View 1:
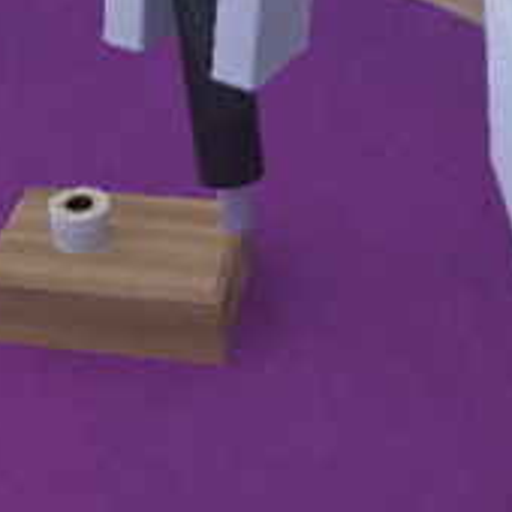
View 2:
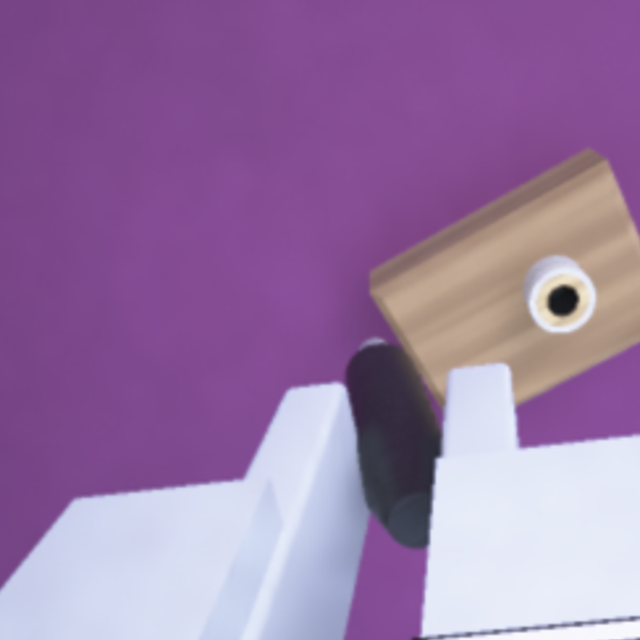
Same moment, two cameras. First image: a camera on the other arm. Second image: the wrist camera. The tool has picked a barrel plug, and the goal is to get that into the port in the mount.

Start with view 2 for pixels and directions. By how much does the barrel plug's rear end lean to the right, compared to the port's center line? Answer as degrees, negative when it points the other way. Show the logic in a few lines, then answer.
Tip at [374, 352]
50 mm back along its center line: [418, 509]
If it were straight, that would be at [370, 518]
The difference has a component of 47.1 px to the right
At about 8.8 px/mm, that's 47.1 / 8.8 = 5.4 mm
Its rear end leans asin(5.4 / 50) = 6° that way, so its tip points to the left
=> 6

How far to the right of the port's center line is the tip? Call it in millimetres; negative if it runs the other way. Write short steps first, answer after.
Tip at [374, 352], port at [562, 301]
Gap along the axis ≈ 3.1 mm
Pushed straight in, it lands at [374, 345]
Its miss has a component of 193.6 px to the left
Scale that way ≈ 5.83 px/mm
Offset = 193.6 / 5.83 = 33.2 mm
=> -33.2
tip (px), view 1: [238, 229]
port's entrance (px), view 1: [78, 203]
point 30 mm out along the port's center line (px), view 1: [64, 58]
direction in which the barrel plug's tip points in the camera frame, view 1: [0.11, 0.90, 0.42]
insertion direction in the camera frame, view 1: [0.02, 0.88, 0.47]
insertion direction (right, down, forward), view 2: [-0.10, -0.48, 0.87]
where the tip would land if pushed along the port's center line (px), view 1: [239, 244]

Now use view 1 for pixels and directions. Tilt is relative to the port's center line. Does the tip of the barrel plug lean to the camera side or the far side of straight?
It leans to the camera side, by 4°.
